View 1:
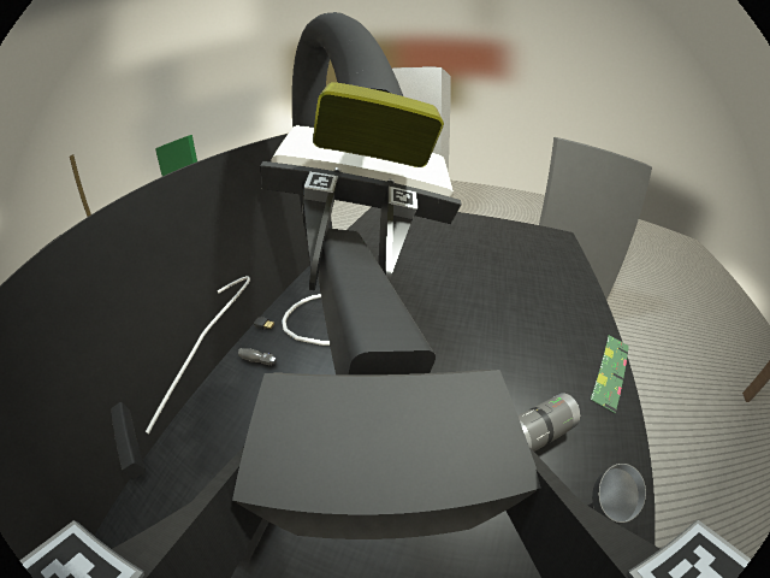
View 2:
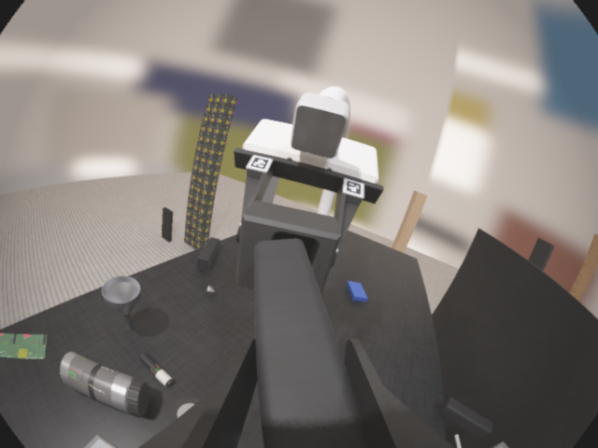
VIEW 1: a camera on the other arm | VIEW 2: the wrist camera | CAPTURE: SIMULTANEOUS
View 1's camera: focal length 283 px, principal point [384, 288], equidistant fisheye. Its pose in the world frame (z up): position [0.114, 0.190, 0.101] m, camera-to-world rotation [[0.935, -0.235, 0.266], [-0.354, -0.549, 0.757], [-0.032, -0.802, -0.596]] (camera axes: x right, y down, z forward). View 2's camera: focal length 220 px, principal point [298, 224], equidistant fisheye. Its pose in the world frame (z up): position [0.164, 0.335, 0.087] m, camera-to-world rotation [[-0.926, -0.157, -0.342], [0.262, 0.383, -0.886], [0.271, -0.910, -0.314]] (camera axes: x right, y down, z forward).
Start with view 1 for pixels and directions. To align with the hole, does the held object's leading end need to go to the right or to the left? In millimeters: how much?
6.6 mm left
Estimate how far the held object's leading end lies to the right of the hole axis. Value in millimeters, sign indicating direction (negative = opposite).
6.6
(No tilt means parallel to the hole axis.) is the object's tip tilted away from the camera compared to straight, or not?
no
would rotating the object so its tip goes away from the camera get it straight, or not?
yes
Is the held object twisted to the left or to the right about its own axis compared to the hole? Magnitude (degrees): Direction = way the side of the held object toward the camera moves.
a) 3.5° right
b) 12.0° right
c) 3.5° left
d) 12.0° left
b
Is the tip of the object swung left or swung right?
It's swung right.
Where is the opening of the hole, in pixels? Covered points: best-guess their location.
[366, 409]
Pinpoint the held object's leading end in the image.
[388, 383]
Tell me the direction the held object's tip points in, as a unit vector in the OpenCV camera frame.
[0.28, 0.48, -0.83]
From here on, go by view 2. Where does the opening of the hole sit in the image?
[292, 256]
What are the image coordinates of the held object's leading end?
[279, 260]
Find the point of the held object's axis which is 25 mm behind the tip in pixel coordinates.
[285, 292]
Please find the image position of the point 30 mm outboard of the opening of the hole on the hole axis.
[287, 288]
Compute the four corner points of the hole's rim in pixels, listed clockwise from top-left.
[273, 231], [320, 241], [309, 279], [266, 270]
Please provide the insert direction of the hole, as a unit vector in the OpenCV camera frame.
[0.05, -0.35, 0.94]
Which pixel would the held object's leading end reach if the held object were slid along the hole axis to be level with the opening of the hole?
[281, 252]
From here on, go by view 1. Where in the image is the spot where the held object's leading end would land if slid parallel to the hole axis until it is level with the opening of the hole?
[390, 407]
